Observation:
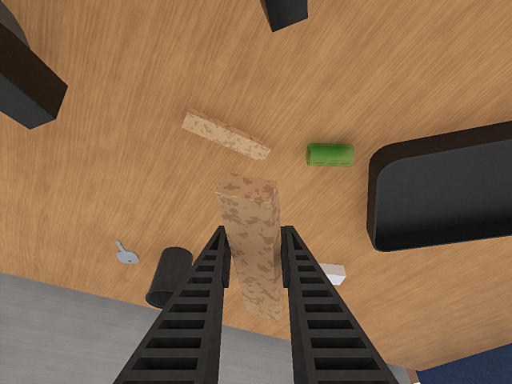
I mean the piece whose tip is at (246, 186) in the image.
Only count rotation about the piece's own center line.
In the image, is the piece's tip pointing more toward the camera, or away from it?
toward

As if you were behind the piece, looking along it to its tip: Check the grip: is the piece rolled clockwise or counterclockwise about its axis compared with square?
counterclockwise
